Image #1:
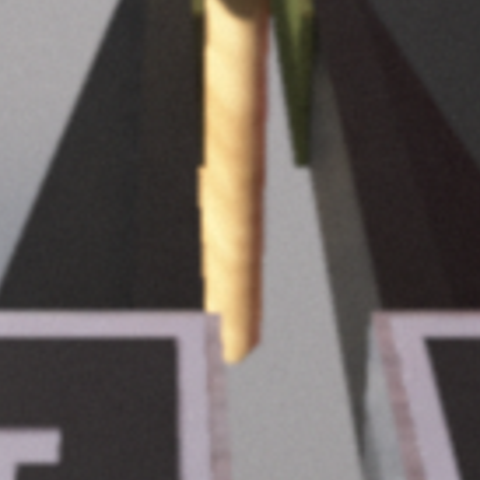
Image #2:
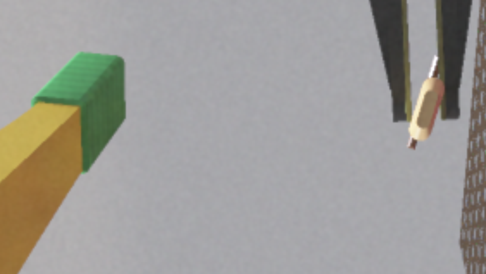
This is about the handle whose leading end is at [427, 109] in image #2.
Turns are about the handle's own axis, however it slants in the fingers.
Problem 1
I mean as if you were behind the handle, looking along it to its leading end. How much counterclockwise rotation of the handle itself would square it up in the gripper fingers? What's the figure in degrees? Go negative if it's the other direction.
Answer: -20
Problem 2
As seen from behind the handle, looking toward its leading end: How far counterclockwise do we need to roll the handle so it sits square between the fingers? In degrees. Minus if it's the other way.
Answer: -20
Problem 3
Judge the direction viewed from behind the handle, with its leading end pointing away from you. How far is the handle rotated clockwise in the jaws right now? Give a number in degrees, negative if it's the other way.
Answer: -20
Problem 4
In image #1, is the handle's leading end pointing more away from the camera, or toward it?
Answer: Away
